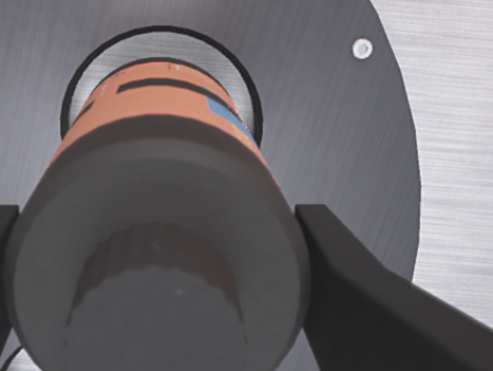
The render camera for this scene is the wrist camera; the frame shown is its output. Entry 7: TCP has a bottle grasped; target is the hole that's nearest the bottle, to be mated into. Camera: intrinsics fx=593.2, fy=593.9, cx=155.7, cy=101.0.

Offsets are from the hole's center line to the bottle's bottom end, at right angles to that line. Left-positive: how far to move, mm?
-0.6 mm
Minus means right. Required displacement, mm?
-0.6 mm
